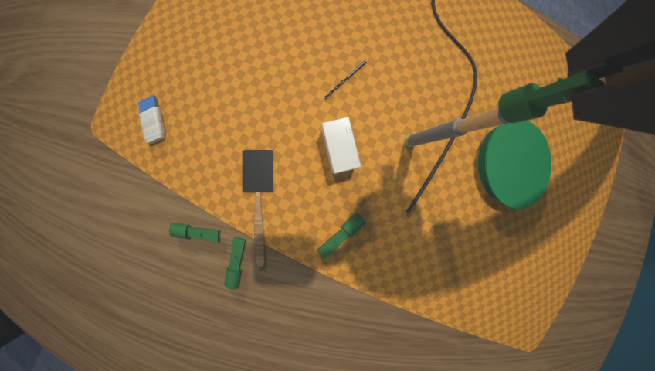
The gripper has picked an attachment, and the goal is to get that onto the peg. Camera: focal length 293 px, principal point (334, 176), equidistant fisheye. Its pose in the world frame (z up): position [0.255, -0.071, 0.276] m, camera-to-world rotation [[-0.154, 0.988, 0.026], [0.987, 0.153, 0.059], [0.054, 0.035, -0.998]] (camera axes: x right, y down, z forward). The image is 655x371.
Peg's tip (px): (504, 115)
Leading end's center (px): (510, 107)
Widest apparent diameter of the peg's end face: 17 px
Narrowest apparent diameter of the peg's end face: 13 px
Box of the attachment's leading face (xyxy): [497, 92, 521, 123]
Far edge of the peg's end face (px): (510, 113)
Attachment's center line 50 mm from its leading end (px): (590, 84)
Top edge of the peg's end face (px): (502, 107)
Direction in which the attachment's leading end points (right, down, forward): [-0.05, -0.03, 1.00]
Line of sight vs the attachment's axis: 38.7°
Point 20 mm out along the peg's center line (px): (530, 108)
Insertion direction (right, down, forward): [-0.05, -0.03, 1.00]
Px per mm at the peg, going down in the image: 2.1
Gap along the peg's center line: 0.006 m
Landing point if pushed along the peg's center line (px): (502, 110)

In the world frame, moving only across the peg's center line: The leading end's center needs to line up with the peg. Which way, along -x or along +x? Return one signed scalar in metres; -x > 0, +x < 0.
-0.002

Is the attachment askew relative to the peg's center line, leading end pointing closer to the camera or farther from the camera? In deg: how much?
Farther, 0.4°

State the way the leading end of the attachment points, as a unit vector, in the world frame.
[0.00, 0.01, -1.00]

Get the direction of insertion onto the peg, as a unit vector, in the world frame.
[0.00, 0.00, -1.00]

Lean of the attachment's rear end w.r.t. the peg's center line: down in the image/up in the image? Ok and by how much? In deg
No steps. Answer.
Up, 0.1°

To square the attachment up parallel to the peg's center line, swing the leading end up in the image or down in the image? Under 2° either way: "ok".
ok
